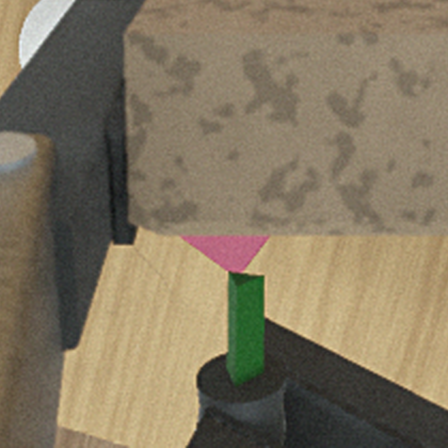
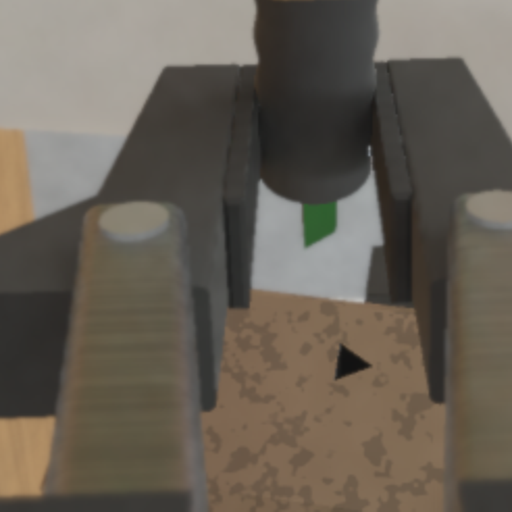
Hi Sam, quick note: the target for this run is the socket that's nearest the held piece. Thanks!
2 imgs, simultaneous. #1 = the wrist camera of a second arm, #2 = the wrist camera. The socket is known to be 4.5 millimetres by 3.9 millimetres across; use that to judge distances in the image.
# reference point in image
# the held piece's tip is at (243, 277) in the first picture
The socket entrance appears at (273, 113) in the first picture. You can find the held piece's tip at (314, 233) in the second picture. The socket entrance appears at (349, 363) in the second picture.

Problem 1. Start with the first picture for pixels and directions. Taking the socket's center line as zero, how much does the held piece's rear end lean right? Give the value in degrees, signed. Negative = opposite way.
-1.4
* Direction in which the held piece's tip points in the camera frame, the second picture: [-0.02, 0.74, 0.68]
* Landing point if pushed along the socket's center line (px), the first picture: (241, 100)
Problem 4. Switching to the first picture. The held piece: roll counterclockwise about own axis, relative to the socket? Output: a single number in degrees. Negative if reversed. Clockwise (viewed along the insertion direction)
+13.1
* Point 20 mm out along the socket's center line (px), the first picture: (275, 301)
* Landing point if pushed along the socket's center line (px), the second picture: (317, 331)
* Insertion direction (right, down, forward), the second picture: [0.01, 0.72, 0.69]
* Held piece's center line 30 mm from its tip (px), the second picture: (316, 27)
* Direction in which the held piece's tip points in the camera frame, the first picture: [0.02, -0.99, -0.15]
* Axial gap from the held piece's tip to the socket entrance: 19 mm
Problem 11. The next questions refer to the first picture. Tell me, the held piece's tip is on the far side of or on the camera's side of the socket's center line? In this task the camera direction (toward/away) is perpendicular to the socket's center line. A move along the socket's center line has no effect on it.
Far side
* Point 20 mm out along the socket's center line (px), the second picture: (349, 263)
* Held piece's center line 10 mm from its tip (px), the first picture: (241, 366)
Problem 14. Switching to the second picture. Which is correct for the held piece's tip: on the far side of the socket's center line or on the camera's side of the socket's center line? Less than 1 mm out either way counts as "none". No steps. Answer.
Far side
